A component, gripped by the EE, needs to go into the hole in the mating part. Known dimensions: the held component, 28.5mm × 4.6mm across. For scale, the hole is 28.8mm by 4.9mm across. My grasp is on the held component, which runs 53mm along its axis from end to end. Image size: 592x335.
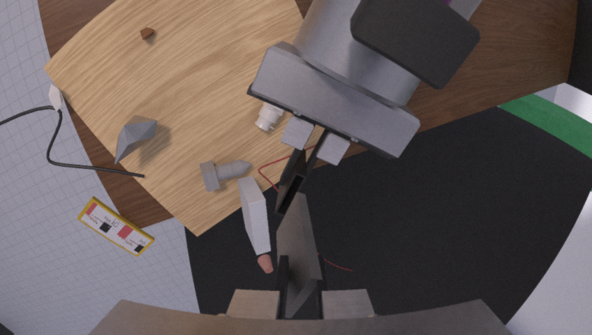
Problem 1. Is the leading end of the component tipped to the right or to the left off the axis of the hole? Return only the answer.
left
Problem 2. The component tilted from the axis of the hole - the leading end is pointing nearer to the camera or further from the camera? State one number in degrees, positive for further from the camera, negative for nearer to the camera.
-3
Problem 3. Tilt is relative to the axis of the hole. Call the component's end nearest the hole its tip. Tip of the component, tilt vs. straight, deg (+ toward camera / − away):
3°
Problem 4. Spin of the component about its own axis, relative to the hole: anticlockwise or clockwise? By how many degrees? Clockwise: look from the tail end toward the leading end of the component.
anticlockwise, 1 degree
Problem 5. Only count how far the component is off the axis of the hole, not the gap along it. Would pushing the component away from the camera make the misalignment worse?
No
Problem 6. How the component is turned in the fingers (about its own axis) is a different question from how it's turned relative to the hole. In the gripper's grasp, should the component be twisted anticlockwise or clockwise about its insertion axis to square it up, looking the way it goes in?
Anticlockwise
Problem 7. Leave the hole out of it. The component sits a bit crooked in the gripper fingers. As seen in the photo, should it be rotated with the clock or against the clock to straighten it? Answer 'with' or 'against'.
against
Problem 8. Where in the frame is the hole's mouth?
[290, 195]
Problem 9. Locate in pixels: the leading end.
[290, 214]
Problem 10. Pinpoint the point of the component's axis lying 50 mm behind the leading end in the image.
[299, 293]
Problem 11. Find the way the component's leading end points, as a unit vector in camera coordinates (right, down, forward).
[-0.10, -0.50, 0.86]
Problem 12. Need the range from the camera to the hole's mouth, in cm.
16.1 cm
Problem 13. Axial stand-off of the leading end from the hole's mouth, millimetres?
22.4 mm
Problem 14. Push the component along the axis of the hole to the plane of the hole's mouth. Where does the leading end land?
[291, 192]
